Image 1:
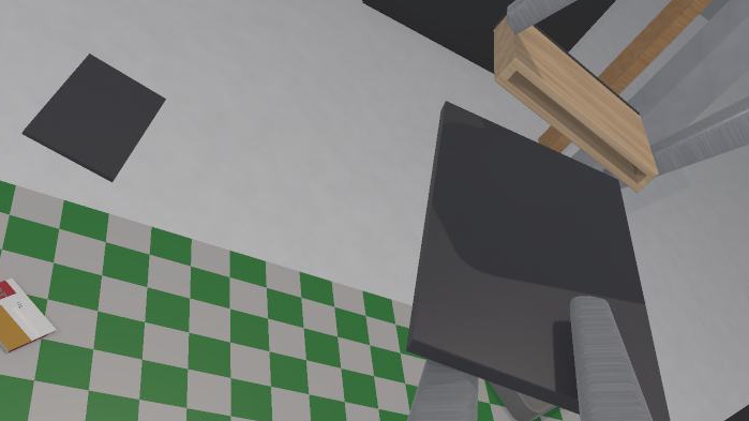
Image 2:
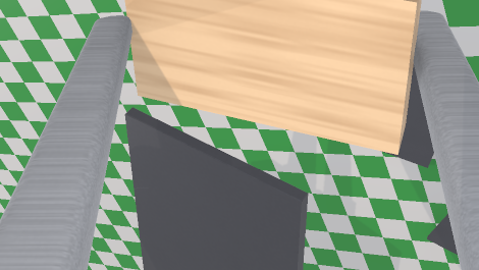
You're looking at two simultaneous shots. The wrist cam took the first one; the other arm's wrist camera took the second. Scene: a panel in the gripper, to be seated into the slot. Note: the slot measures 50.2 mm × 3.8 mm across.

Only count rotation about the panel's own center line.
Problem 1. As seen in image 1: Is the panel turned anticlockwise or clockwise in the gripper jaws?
Clockwise
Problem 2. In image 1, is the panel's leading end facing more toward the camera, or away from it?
Away
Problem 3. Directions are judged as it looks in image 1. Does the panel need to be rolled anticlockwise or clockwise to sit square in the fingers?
Anticlockwise
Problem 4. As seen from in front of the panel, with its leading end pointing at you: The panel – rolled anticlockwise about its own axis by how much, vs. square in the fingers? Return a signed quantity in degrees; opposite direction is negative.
29
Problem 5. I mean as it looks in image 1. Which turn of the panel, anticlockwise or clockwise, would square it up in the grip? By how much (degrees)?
Anticlockwise, 29°
